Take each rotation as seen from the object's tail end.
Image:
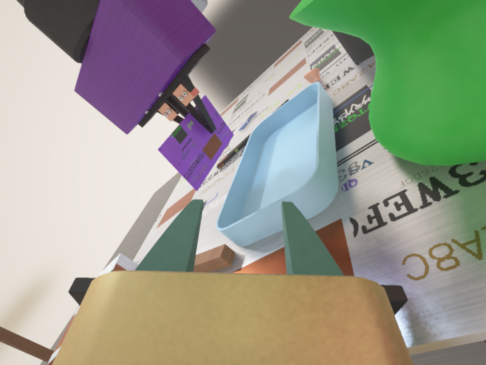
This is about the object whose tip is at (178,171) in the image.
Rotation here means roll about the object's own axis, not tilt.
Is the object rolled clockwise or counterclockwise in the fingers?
counterclockwise
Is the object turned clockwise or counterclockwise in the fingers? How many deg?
counterclockwise, 13.0°
